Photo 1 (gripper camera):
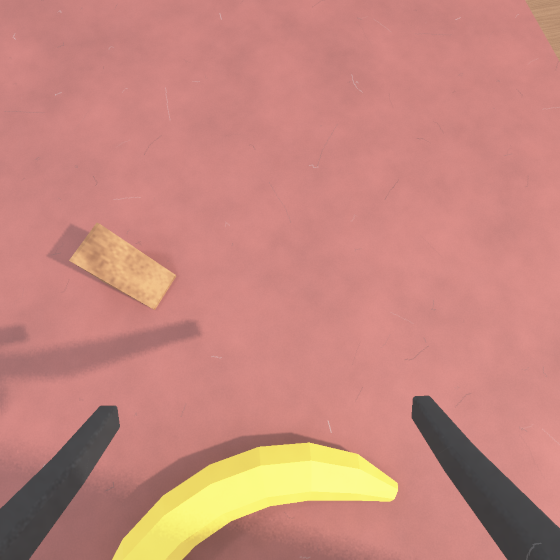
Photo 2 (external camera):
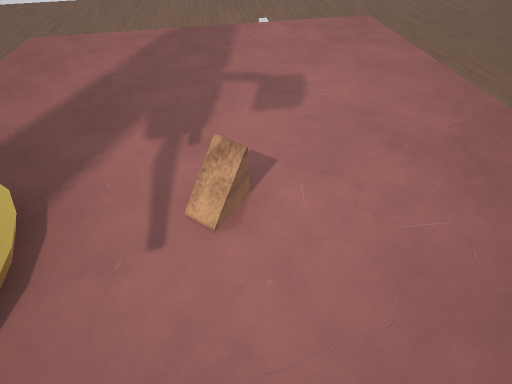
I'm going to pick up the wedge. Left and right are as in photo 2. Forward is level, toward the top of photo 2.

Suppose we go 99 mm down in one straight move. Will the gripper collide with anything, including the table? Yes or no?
No
